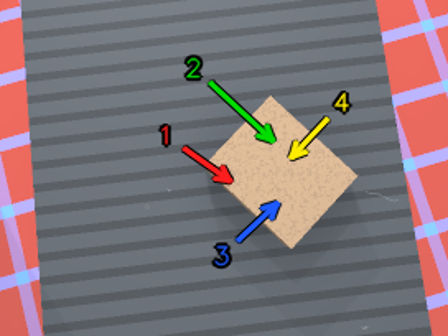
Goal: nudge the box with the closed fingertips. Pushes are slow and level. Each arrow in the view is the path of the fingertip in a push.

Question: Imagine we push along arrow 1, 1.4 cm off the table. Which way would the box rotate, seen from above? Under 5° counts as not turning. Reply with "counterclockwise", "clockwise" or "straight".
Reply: counterclockwise
